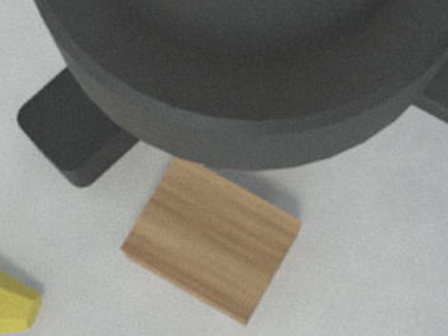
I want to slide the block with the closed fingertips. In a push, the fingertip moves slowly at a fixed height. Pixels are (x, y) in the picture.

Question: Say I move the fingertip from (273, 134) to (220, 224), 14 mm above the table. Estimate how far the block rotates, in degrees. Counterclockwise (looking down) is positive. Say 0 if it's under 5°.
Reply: 0
